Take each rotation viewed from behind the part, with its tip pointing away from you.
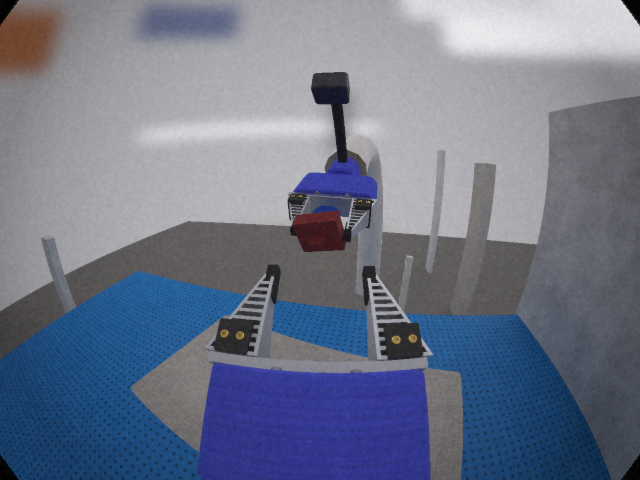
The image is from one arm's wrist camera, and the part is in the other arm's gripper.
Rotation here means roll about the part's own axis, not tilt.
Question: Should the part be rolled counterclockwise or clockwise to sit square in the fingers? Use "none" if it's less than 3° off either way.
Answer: counterclockwise

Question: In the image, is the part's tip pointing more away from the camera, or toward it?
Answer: toward

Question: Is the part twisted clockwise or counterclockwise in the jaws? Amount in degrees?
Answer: clockwise, 14°
